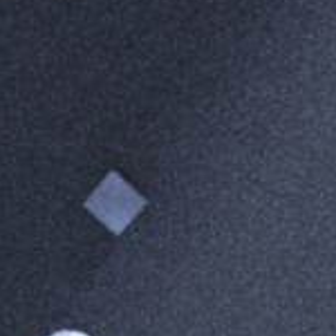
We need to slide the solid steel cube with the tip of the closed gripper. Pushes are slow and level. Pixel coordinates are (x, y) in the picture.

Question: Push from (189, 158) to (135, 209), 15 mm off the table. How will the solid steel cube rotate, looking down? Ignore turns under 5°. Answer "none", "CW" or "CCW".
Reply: CW
